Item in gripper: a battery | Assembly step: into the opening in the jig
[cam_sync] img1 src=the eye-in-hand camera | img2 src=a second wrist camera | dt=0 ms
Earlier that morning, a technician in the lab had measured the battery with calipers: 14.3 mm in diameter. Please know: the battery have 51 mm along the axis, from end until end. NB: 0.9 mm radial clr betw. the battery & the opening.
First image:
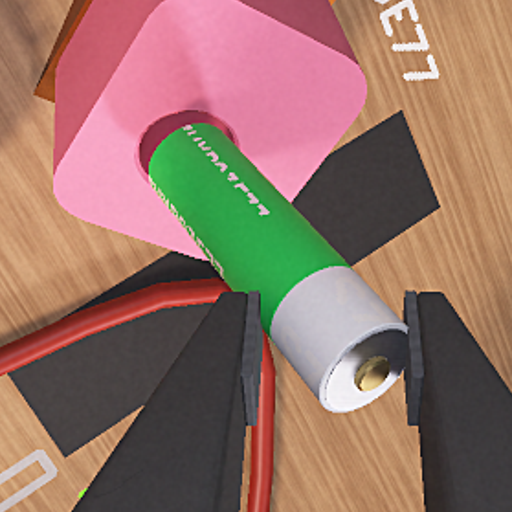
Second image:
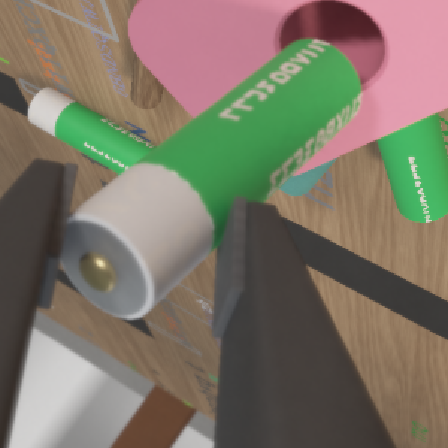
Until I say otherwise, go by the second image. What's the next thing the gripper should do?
Tilt the battery's back end 20 degrees right and 2 degrees away from the camera, pivoting on its tip. Move the battery 2.5 mm toward the camera. Then slide it straight in.
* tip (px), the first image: (188, 161)
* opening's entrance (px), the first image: (187, 153)
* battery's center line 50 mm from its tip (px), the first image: (369, 370)
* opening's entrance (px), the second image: (330, 49)
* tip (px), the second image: (319, 83)
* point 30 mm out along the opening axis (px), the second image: (290, 180)
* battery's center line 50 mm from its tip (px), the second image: (101, 269)
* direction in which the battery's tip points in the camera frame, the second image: [0.55, -0.51, 0.67]
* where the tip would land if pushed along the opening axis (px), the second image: (326, 62)
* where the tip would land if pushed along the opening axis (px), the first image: (185, 141)
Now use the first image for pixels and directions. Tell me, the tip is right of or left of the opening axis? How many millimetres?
0.0 mm
